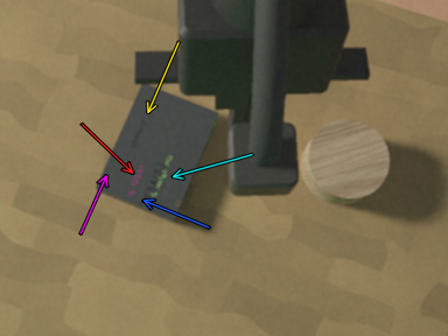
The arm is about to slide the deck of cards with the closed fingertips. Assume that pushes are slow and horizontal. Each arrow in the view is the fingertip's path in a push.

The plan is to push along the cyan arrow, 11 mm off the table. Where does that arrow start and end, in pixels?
From [252, 154] to [173, 176]

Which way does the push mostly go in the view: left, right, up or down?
left

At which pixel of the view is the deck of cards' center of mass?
[158, 152]

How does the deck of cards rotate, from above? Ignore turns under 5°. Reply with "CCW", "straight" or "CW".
CW
